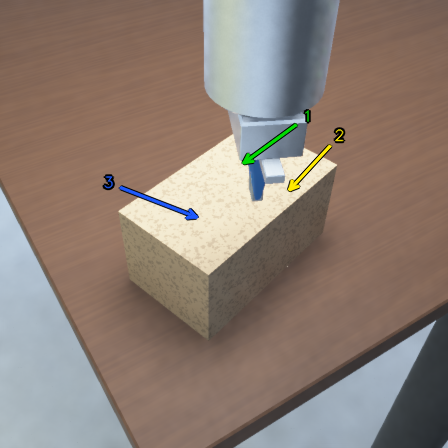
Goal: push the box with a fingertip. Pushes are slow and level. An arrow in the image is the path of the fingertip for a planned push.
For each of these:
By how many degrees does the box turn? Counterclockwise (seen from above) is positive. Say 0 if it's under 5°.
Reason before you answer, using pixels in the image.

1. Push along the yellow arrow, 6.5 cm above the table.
Center of mass: [231, 222]
Path: [329, 146] to [289, 189]
Looking along the push, its line passes 3.0 cm left of the center of mass.
Pushing on the left turns it clockwise.
Answer: -10
